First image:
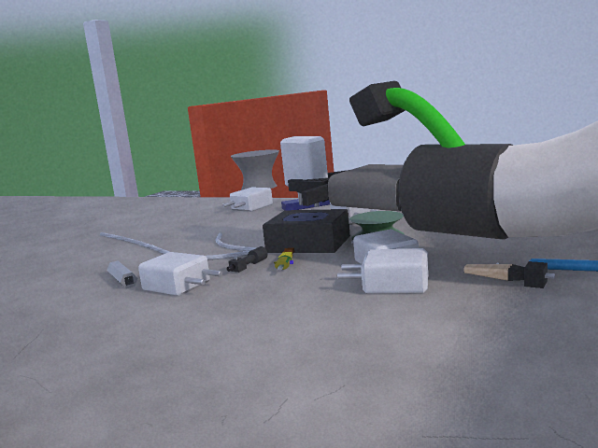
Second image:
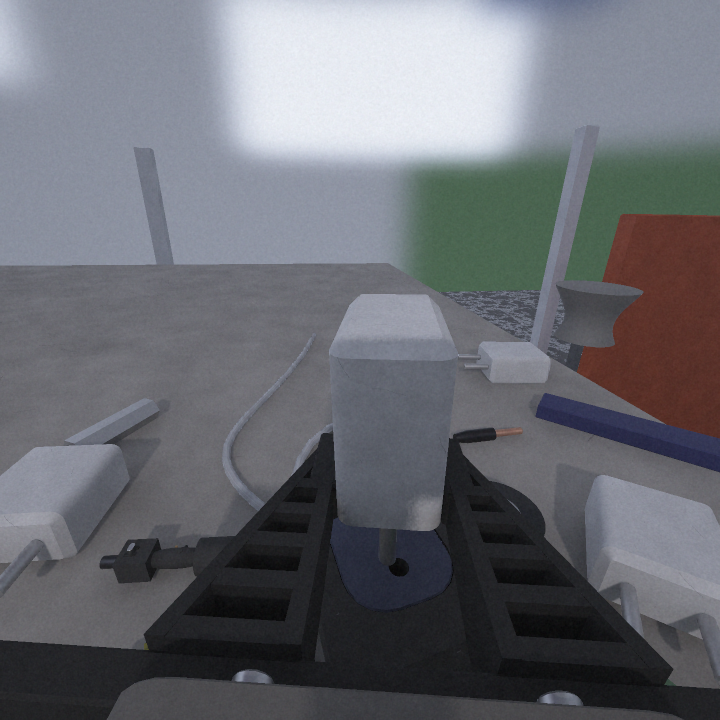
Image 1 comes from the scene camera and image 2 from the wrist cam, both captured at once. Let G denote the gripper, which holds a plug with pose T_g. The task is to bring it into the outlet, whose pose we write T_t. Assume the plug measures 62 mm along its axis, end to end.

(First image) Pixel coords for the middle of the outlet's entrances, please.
(305,216)

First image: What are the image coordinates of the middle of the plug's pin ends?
(309,205)

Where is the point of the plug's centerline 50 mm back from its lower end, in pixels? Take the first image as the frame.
(303,150)

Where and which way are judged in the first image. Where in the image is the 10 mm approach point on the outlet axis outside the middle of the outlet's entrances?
(304,206)

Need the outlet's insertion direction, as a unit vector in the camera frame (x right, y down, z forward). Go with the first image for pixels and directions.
[0.10, 0.97, 0.23]

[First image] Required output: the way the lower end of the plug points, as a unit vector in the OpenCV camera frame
[0.11, 0.96, 0.26]

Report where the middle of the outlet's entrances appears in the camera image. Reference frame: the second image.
(385,539)

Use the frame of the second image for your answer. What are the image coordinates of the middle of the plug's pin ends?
(388,527)

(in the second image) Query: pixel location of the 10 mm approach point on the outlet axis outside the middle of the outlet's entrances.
(387,514)

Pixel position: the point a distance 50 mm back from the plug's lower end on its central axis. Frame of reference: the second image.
(392,363)

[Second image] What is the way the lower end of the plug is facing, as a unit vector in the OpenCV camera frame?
[0.01, 0.92, 0.40]

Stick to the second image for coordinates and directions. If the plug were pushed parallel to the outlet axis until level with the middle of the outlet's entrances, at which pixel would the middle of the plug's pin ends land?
(386,555)

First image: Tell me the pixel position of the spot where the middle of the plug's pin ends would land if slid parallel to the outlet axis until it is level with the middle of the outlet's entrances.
(310,217)

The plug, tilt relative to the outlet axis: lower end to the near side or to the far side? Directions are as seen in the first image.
far side

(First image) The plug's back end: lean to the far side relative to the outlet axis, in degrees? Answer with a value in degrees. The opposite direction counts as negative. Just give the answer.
-1.9

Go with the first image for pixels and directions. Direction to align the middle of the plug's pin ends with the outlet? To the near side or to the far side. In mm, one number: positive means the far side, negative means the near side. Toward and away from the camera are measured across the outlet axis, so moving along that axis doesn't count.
3.5

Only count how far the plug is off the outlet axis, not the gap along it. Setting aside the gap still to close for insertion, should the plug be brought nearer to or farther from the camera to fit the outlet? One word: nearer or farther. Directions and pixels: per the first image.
farther

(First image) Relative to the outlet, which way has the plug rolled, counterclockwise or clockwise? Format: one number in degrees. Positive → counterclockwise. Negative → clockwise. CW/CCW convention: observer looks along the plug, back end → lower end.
-24.6

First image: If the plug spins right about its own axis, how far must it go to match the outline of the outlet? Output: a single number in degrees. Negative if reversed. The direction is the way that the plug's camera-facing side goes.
24.6
